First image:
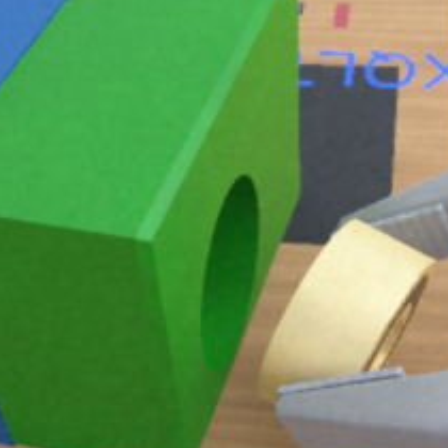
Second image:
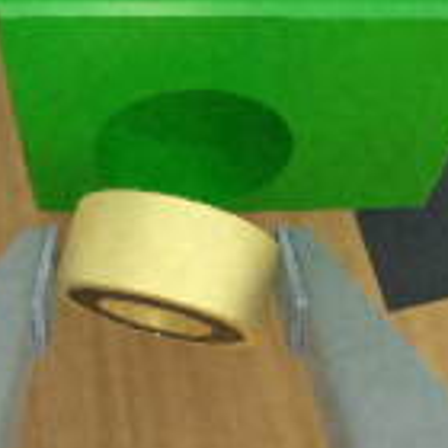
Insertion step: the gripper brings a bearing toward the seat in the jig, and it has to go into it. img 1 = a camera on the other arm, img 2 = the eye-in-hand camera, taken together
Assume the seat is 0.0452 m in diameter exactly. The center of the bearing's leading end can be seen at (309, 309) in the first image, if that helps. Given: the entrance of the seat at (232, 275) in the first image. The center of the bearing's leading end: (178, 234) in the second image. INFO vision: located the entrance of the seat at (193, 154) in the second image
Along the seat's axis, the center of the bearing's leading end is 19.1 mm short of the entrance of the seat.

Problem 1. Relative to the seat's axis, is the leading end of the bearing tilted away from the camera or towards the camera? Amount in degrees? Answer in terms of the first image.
Away, 2 degrees
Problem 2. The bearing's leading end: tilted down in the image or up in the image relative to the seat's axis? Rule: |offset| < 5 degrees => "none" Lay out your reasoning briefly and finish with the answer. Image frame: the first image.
Leading end at (309, 309)
10 mm back along its center line: (348, 331)
If it were straight, that would be at (353, 317)
The difference has a component of 14.6 px down in the image
At about 4.54 px/mm, that's 14.6 / 4.54 = 3.2 mm
Its tail end leans asin(3.2 / 10) = 19° that way, so its leading end points up in the image
Answer: Up
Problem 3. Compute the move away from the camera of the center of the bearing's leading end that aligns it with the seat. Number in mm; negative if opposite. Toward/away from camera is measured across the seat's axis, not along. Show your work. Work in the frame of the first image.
The first image: leading end at (309, 309), seat at (232, 275)
The second image: leading end at (178, 234), seat at (193, 154)
Let g be the gap along the axis, d the offset away from the first image's camera, and s the offset downward in the first image
s ≈ 4.8 mm
In the first image it looks 18.3 mm out along the axis: 0.97 g + 0.25 d = 18.3
In the second image it looks -4.1 mm across the axis (right is positive): 0.64 d - 0.77 s = -4.1
Solving: g = 19.0 mm, d = -0.6 mm
Answer: 0.6
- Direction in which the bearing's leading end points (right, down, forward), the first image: [-0.84, -0.50, 0.20]
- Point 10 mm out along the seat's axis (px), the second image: (195, 191)
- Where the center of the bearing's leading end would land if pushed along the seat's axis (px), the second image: (176, 161)
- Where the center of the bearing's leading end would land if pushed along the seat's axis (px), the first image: (228, 295)
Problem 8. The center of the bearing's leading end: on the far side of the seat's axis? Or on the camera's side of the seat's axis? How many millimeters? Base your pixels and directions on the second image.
Far side, 2.6 mm
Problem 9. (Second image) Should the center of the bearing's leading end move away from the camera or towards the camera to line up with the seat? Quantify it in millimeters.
Towards, 2.6 mm
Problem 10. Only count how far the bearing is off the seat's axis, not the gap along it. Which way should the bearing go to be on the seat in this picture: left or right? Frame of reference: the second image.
right
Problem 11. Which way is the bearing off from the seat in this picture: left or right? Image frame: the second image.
left
